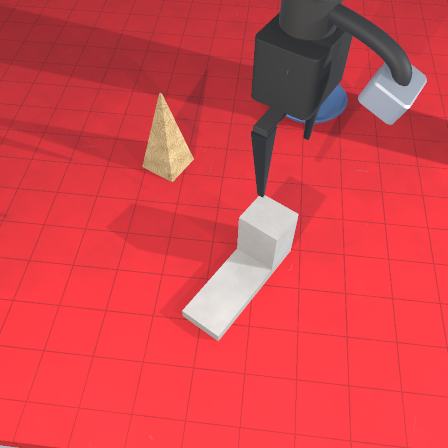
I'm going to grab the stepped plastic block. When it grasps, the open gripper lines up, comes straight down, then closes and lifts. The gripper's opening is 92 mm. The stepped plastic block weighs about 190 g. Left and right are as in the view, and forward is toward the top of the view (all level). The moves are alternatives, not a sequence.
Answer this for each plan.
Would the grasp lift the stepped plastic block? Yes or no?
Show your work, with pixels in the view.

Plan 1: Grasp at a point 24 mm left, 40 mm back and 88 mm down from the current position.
Open fingertips: (234, 277) and (277, 219)
Their height above the table: 38 mm
Way in: clear.
The fingers overlap it by 34 mm from their tips.
Width at the pads: 42 mm
Once gripped, the pads press on it head-on.
Weight: about 190 g
Center of mass: (255, 251), 19 mm horizontally from the middle of where it's gripped
The pads can hold that.
Answer: Yes

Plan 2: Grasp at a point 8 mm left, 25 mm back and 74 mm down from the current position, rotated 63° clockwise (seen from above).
Open fingertips: (229, 224) and (313, 232)
Their height above the table: 53 mm
Way in: clear.
The fingers overlap it by 19 mm from their tips.
Width at the pads: 60 mm
Once gripped, the pads press on it about 25° from head-on.
Weight: about 190 g
Center of mass: (255, 251), 18 mm horizontally from the middle of where it's gripped
The pads can hold that.
Answer: Yes

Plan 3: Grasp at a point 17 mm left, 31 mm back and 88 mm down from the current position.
Open fingertips: (240, 270) and (282, 213)
Their height above the table: 38 mm
Way in: clear.
The fingers overlap it by 34 mm from their tips.
Width at the pads: 42 mm
Once gripped, the pads press on it head-on.
Weight: about 190 g
Center of mass: (255, 251), 19 mm horizontally from the middle of where it's gripped
The pads can hold that.
Answer: Yes
